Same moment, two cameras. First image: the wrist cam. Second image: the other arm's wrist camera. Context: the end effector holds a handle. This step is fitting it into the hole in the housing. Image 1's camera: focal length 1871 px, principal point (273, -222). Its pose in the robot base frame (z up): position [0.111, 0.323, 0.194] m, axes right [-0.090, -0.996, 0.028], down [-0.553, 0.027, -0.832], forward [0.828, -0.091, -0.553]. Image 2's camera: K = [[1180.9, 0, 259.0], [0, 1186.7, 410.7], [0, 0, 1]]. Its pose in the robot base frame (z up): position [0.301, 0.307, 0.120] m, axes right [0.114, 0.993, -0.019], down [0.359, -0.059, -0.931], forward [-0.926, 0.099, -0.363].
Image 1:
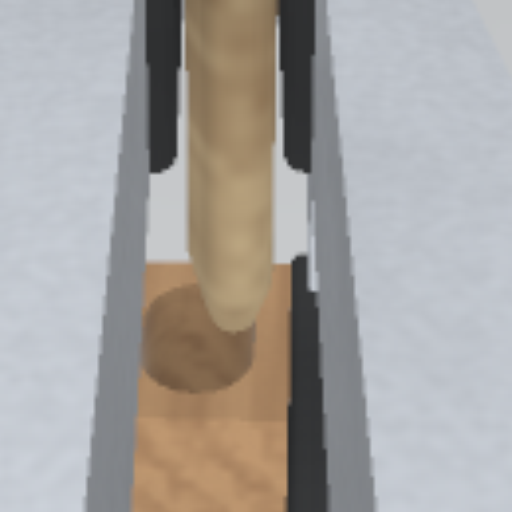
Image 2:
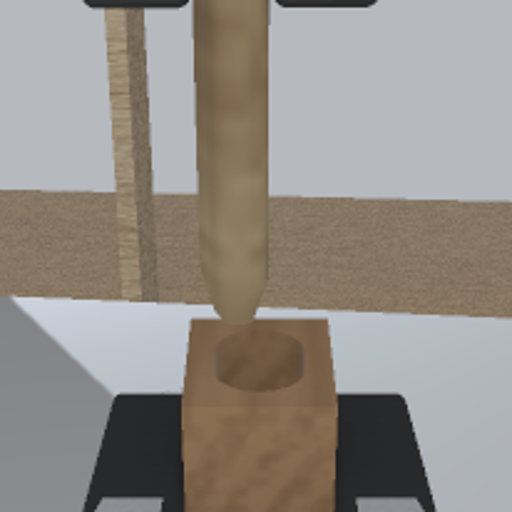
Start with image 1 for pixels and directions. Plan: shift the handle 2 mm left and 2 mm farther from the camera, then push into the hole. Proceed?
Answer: Not yet. Roll the handle 22 degrees clockwise, as seen from its tail end. Then make that move, and push it straight in.
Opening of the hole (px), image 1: (198, 336)
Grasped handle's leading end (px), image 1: (229, 308)
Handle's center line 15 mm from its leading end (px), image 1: (230, 131)
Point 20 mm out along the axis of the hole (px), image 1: (197, 103)
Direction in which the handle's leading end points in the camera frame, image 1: [-0.01, 0.91, 0.41]
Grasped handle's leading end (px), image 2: (233, 312)
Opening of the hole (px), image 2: (259, 359)
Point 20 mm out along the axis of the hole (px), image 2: (259, 142)
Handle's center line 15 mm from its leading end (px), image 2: (231, 149)
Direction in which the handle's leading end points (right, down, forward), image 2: [0.00, 0.86, 0.51]
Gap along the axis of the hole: 4 mm
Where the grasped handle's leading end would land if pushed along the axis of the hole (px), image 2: (234, 351)
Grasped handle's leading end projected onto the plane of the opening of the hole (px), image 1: (229, 352)
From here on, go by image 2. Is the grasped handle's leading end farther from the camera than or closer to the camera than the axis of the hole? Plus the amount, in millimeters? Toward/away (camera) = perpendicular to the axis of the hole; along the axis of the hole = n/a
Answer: 2 mm farther
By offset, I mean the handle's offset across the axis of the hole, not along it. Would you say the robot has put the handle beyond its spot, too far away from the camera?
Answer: Yes
